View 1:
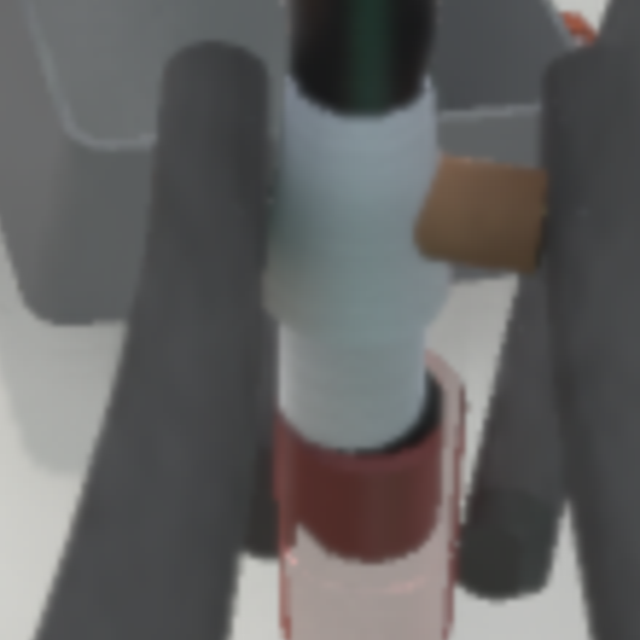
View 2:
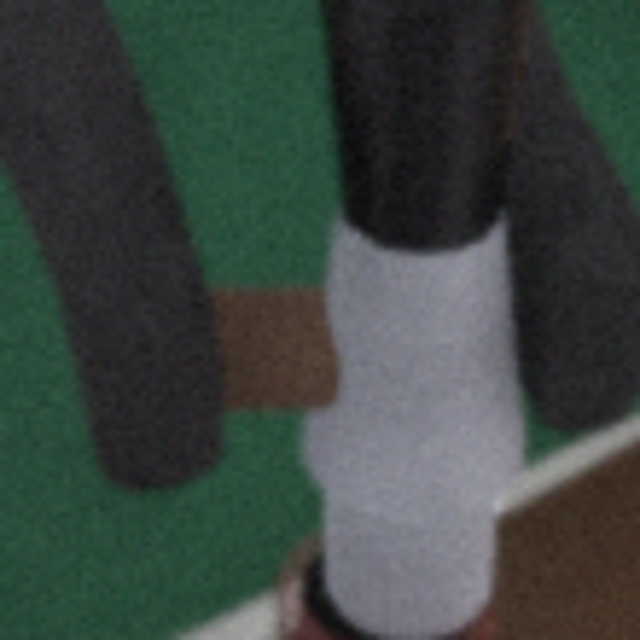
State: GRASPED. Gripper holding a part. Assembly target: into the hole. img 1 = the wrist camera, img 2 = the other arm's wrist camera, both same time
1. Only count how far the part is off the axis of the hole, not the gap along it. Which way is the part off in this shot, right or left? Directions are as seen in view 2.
It's off to the right.
